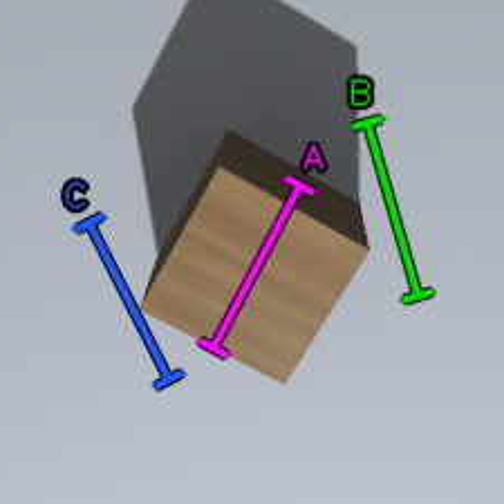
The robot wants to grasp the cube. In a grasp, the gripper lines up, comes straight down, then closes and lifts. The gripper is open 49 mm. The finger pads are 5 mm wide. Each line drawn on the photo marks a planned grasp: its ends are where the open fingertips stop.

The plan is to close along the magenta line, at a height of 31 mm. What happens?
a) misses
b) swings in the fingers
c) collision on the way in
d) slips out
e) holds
e
